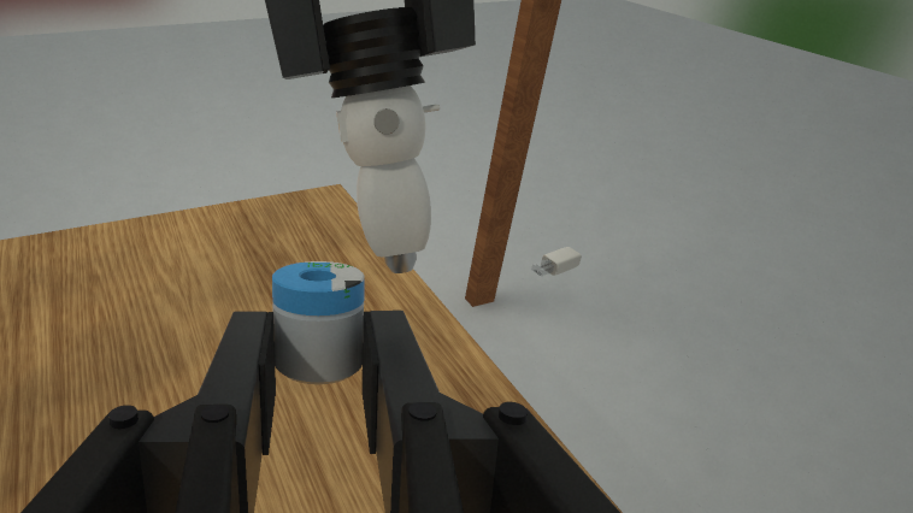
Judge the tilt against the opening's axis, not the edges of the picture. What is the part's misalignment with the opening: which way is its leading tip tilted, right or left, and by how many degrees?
Right, 9 degrees
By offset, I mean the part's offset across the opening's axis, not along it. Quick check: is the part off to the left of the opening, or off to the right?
It's off to the right.
